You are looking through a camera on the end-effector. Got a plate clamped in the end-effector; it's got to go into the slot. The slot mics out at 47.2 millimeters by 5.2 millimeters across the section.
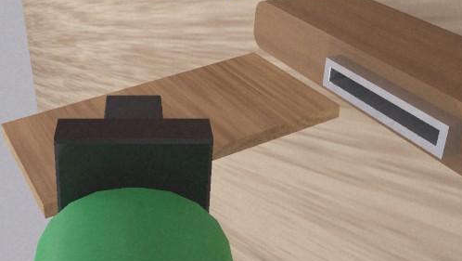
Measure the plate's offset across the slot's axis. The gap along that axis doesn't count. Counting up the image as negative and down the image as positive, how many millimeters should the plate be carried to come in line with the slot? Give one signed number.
+12.8 mm
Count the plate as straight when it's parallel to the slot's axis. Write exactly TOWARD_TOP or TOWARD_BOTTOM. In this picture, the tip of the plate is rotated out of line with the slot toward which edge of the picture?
TOWARD_TOP
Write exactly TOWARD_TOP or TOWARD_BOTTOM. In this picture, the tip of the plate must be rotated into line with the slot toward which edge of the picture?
TOWARD_BOTTOM
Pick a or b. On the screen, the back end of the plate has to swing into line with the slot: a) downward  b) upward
b
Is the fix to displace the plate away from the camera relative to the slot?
No
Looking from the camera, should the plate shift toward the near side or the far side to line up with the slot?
Near side
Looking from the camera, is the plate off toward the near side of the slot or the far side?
Far side
